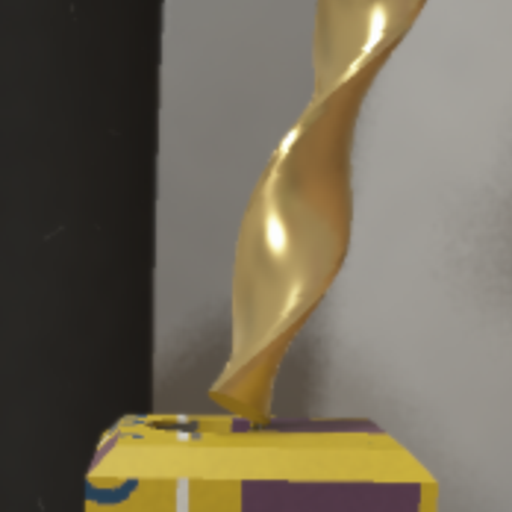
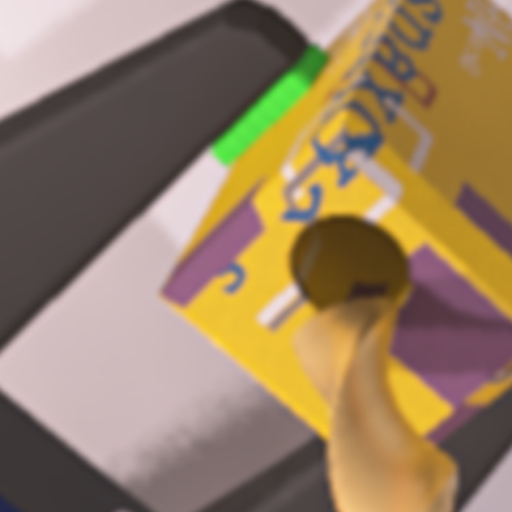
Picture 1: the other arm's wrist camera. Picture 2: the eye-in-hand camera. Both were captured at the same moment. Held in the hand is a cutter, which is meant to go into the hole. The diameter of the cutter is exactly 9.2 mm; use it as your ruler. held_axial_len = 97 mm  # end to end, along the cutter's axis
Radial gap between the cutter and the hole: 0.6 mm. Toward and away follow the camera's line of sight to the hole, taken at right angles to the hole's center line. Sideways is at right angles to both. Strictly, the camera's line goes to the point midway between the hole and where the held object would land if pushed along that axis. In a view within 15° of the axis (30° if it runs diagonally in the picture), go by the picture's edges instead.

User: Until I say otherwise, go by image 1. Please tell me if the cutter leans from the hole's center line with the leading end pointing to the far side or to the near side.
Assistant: Near side

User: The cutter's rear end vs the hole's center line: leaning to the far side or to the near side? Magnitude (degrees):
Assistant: Far side, 17°

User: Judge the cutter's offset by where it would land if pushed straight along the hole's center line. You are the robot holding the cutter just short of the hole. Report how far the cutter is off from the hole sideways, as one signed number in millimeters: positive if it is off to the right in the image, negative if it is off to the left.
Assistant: +3 mm

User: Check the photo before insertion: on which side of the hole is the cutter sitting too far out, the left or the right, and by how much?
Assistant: The right, 3 mm

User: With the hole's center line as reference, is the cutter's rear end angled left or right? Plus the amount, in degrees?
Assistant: Right, 16°

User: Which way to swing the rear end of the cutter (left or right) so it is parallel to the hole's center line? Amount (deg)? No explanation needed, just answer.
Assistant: Left, 16°

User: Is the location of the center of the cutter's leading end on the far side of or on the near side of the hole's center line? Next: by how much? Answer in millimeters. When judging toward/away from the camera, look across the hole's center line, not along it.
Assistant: Near side, 3 mm
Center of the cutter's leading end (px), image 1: (239, 408)
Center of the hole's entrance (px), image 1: (205, 425)
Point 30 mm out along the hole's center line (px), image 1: (214, 55)
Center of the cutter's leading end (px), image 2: (345, 325)
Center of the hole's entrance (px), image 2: (350, 269)
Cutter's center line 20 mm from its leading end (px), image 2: (390, 464)
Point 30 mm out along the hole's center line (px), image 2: (254, 485)
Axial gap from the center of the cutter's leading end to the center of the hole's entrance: 2 mm
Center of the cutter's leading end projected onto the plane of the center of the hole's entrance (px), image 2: (350, 313)
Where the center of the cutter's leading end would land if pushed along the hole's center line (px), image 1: (239, 430)

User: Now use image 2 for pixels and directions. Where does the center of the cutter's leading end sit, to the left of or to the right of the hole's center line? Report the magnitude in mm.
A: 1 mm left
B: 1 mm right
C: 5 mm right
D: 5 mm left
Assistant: B

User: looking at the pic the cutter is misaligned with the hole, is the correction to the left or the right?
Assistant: to the left

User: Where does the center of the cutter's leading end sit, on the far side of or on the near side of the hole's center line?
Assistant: Far side
